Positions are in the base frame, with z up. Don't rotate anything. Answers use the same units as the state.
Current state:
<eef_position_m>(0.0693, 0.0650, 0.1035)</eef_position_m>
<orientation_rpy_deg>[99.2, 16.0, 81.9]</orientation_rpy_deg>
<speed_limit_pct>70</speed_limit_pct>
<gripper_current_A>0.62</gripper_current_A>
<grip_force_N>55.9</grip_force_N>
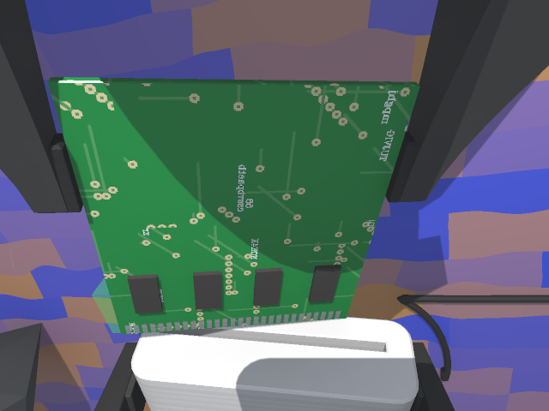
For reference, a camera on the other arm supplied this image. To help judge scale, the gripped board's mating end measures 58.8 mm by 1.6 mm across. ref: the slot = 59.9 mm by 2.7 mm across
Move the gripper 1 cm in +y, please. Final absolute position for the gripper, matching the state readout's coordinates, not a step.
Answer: (0.0693, 0.0750, 0.1035)
